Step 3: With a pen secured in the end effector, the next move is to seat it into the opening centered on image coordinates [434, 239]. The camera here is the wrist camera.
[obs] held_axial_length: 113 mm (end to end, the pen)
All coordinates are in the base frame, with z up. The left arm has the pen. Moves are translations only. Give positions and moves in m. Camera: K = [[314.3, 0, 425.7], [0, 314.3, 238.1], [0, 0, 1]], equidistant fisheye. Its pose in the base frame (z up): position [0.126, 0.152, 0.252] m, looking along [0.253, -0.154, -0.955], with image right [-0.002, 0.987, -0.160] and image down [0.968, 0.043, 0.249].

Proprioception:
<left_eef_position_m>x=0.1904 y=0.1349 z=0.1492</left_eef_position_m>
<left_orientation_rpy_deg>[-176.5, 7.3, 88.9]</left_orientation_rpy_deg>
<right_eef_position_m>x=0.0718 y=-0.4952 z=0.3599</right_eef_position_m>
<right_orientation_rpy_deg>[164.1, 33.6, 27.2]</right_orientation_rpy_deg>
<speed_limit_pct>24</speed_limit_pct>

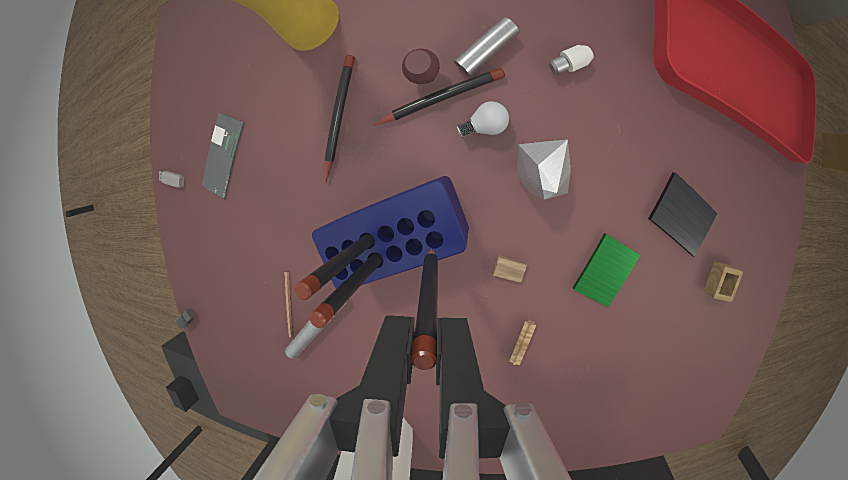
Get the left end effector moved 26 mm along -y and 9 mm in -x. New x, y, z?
x=0.1814 y=0.1089 z=0.1492
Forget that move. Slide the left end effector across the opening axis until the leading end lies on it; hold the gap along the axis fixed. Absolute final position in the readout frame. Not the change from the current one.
x=0.1845 y=0.1364 z=0.1492
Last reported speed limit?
24%
